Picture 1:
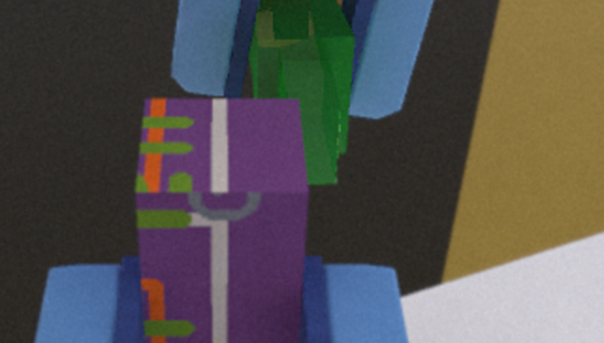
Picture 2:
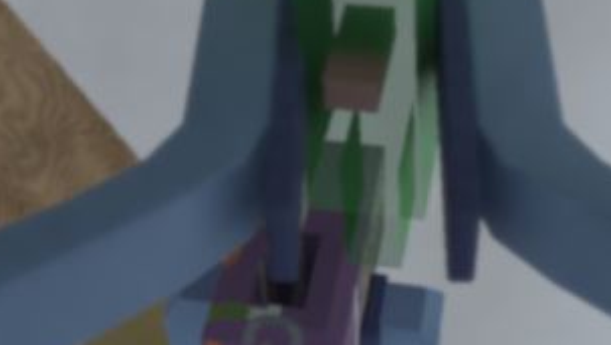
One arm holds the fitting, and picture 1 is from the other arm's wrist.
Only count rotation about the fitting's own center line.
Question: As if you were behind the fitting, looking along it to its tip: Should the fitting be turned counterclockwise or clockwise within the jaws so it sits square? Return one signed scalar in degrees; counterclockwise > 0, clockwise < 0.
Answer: 10

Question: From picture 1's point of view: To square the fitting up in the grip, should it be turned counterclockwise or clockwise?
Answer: clockwise

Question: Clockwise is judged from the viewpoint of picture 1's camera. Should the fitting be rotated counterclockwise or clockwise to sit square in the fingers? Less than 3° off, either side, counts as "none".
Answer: clockwise
